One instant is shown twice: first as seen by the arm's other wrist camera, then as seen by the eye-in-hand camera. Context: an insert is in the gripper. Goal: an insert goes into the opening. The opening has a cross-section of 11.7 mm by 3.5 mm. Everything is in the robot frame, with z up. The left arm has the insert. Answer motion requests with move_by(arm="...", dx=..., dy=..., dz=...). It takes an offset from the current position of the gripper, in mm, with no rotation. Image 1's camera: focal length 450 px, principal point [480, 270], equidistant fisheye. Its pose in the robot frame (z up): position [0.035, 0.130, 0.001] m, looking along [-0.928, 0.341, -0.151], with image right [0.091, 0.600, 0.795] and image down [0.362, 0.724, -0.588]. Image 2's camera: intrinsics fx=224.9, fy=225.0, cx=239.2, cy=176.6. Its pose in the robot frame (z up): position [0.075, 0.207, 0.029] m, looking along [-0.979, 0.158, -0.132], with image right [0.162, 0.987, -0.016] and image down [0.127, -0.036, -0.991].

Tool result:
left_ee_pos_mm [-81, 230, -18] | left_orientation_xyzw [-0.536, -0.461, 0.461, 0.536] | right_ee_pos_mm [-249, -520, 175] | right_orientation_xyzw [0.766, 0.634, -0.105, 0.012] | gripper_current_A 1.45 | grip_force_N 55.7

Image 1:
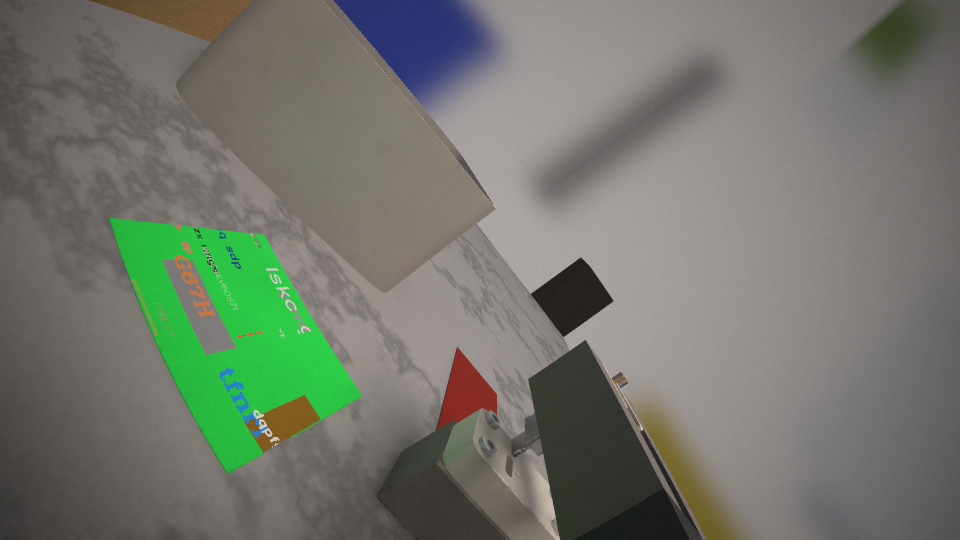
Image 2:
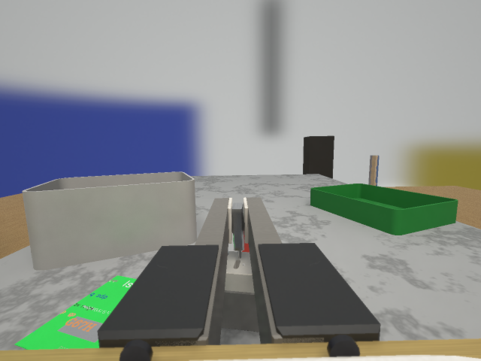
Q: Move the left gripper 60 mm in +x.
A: move_by(arm="left", dx=60, dy=0, dz=0)
